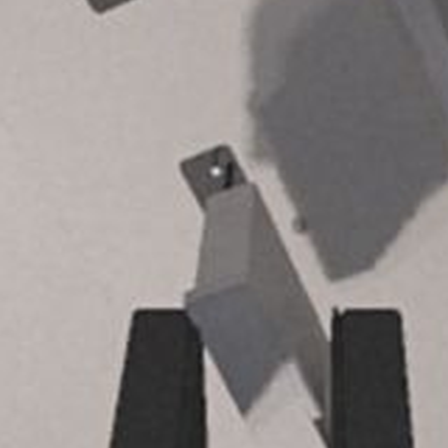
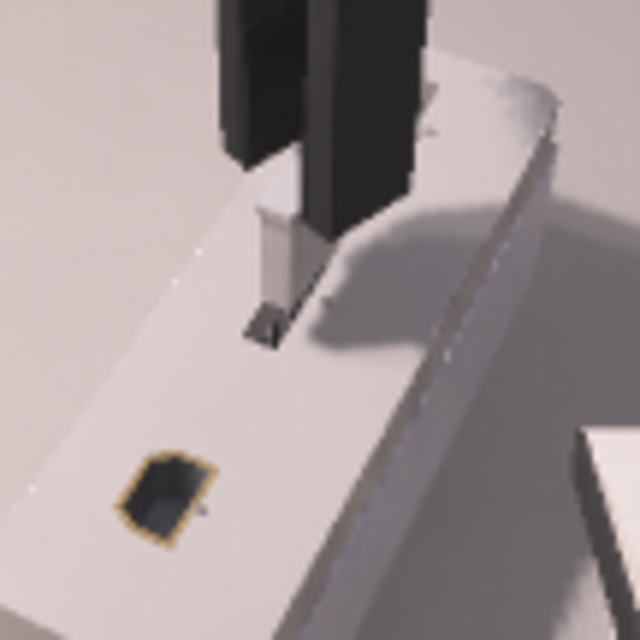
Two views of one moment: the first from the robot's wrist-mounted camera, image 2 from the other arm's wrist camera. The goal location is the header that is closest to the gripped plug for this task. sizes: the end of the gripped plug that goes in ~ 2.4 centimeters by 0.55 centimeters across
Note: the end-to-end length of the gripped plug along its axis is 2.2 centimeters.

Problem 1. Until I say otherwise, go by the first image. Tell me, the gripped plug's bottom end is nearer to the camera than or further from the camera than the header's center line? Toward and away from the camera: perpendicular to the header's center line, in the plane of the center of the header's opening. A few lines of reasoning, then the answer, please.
The first image: leading end at [275, 283], header at [251, 244]
The second image: leading end at [311, 254], header at [293, 288]
Let g be the gap along the axis, d the offset away from the first image's camera, and s the offset to the right in the first image
s ≈ 2.8 mm
In the first image it looks 3.9 mm out along the axis: 0.49 g + 0.87 d - 0.01 s = 3.9
In the second image it looks 5.4 mm out along the axis: 0.63 g - 0.48 d - 0.61 s = 5.4
Solving: g = 10.3 mm, d = -1.3 mm
=> Nearer

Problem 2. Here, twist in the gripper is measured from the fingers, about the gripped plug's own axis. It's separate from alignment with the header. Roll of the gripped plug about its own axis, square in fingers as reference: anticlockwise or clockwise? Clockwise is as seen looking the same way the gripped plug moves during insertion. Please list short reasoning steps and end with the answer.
Across its leading end, its midline runs from [251, 291] to [299, 274]
Square in the fingers, that would run from [249, 283] to [301, 283]
So it's rolled about 22° anticlockwise
=> Anticlockwise

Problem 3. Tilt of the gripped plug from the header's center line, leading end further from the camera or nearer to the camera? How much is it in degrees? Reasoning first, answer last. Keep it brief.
If it were straight, the gripped plug would be seen about 31° from end-on
It's seen about 31° from end-on
Its back end leans 31 - 31 = 0°
=> 0 degrees

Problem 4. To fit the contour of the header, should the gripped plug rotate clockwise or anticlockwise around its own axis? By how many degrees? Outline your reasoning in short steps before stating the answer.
Across its leading end, its midline runs from [251, 291] to [299, 274]
Matched to the header, that would run from [251, 292] to [299, 274]
So it's rolled about 2° clockwise
=> 2 degrees anticlockwise

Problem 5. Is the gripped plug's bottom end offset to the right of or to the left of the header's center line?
Right

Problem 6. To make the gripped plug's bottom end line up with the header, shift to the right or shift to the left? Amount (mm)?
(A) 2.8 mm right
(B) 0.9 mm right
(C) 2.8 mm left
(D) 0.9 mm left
C

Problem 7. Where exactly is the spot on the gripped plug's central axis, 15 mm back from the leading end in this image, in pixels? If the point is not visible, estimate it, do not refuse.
[270, 361]

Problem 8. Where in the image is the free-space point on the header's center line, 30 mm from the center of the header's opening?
[242, 400]

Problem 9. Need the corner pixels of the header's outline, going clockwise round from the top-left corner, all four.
[175, 163], [227, 141], [321, 321], [272, 339]

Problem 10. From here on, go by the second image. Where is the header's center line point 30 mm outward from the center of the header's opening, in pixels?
[296, 158]

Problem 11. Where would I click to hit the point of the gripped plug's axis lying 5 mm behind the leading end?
[312, 232]

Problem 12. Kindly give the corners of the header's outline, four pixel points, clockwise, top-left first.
[308, 230], [342, 243], [276, 350], [240, 336]

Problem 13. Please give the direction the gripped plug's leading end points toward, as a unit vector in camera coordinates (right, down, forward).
[0.01, 0.69, 0.72]

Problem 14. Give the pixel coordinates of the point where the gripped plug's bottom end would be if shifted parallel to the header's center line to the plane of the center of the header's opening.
[309, 296]

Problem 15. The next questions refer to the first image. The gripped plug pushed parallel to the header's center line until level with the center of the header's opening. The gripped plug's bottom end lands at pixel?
[276, 235]

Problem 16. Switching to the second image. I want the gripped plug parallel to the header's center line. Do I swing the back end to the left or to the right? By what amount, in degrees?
0 degrees
